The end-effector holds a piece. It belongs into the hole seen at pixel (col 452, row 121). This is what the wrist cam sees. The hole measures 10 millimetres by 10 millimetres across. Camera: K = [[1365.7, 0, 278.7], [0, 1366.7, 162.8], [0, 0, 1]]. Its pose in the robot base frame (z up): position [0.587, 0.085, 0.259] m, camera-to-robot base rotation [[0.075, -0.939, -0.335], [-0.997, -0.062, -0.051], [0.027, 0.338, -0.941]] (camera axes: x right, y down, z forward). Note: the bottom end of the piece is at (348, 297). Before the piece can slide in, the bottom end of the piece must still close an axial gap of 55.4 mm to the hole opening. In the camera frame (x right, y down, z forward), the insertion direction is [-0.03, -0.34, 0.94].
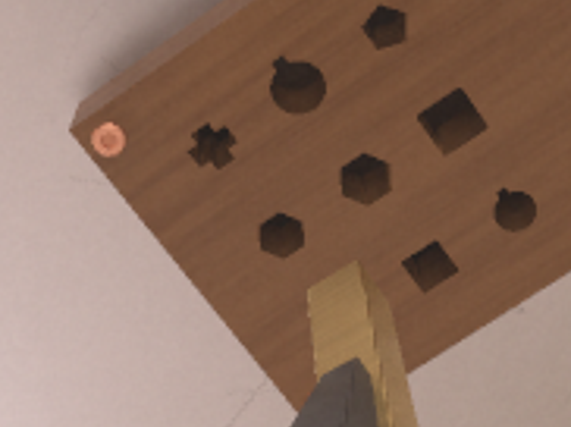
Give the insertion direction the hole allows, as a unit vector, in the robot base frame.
[0.00, 0.00, -1.00]

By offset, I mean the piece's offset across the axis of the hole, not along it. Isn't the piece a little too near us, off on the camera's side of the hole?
No

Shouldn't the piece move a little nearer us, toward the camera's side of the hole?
Yes

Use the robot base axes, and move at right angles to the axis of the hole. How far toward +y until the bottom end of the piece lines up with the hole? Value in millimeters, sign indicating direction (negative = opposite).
-22.6

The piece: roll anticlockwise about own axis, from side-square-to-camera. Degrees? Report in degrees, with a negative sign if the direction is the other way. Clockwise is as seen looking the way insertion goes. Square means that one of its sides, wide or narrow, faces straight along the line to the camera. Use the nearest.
23.1

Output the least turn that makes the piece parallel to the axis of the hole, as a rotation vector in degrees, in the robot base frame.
[0, 1, 0]

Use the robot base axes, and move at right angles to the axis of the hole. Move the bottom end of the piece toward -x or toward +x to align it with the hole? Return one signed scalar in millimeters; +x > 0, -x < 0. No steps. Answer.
11.1
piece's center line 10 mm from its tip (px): (353, 328)
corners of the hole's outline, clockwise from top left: (415, 116), (460, 85), (489, 127), (444, 157)
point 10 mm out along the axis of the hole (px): (460, 139)
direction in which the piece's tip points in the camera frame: [-0.03, -0.35, 0.94]
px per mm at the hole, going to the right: 5.4
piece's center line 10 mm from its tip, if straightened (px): (353, 327)
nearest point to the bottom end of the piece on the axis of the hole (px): (507, 237)
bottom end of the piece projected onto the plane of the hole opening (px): (326, 170)
